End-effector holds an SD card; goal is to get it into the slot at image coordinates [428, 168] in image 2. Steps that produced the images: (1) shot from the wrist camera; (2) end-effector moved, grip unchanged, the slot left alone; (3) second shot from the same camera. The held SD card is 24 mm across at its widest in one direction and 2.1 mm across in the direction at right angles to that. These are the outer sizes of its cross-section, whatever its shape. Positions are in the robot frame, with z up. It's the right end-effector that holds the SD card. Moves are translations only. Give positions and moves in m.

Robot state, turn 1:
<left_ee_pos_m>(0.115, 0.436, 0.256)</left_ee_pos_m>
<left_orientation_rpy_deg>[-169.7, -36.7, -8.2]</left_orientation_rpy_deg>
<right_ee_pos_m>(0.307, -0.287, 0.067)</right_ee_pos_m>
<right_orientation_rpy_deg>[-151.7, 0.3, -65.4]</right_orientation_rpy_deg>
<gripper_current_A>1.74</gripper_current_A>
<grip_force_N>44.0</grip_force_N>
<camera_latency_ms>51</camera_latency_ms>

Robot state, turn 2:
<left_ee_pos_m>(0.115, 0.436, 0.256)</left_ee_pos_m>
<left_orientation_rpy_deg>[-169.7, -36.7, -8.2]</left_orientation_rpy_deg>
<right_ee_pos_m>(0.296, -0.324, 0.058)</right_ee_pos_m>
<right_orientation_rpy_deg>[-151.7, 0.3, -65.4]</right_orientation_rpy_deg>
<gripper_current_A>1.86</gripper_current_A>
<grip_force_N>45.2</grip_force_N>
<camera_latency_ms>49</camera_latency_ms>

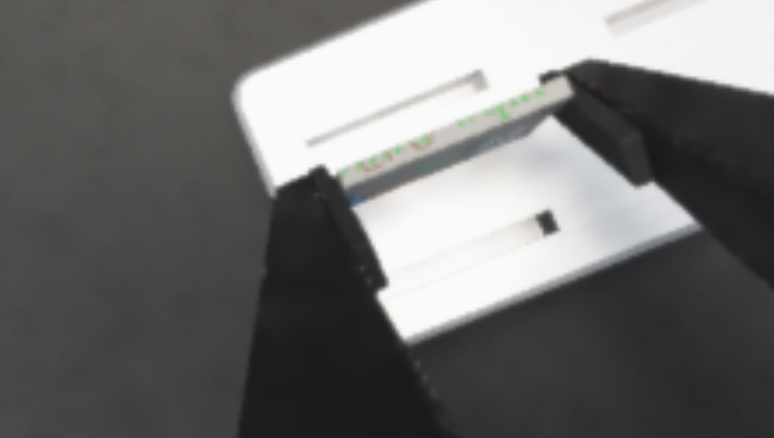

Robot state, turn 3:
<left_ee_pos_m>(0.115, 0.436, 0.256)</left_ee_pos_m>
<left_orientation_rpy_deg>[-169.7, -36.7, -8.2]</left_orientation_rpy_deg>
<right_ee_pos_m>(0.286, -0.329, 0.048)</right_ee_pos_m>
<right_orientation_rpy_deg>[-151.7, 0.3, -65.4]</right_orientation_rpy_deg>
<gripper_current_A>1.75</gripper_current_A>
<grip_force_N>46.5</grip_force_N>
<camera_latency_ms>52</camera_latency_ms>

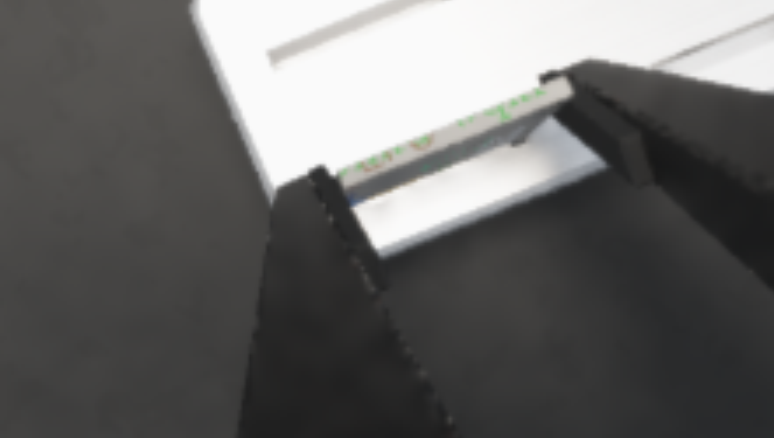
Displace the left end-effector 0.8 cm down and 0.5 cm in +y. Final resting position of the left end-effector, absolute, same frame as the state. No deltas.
(0.115, 0.441, 0.248)
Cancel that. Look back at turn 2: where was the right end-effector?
(0.296, -0.324, 0.058)
